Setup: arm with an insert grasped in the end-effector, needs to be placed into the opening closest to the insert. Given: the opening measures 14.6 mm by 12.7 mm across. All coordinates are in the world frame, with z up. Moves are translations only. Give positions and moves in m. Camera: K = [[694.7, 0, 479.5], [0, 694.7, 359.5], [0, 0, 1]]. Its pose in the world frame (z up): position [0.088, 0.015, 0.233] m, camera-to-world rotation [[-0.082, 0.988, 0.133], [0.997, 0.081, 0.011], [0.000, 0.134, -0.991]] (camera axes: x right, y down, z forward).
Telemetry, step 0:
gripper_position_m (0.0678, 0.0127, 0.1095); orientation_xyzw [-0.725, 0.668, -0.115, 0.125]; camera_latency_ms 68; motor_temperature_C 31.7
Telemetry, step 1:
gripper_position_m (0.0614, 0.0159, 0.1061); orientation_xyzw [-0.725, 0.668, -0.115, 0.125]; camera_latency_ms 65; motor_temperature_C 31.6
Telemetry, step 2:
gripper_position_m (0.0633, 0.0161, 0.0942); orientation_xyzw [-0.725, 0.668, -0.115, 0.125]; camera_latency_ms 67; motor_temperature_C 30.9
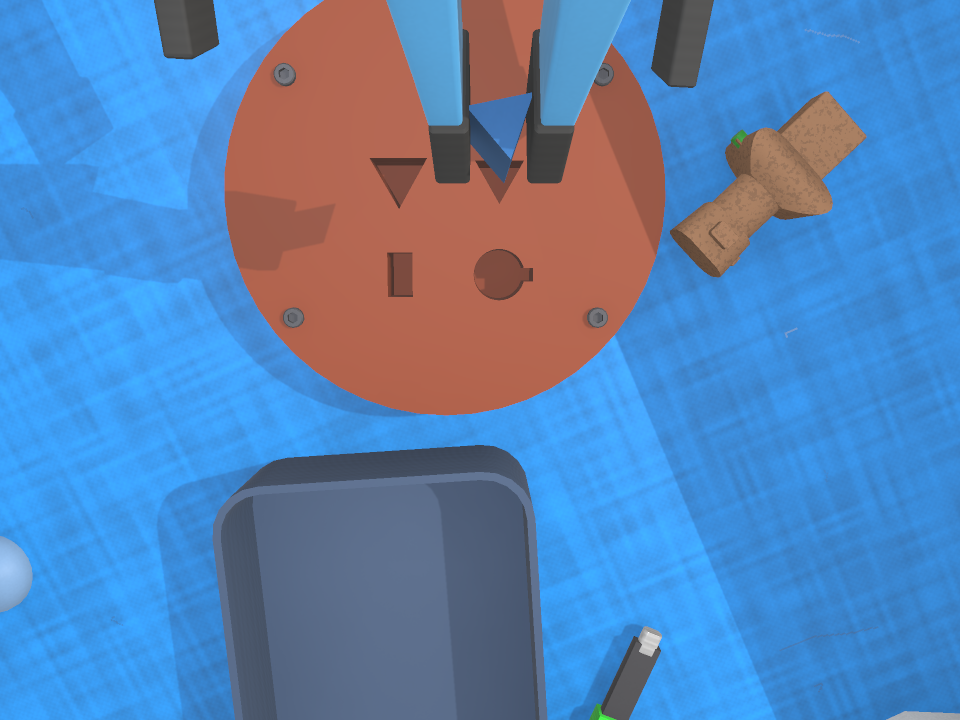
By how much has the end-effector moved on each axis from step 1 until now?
(0.0019, 0.0002, -0.0119)
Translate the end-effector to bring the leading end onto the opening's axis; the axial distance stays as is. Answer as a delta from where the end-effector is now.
(-0.0021, 0.0016, 0.0000)
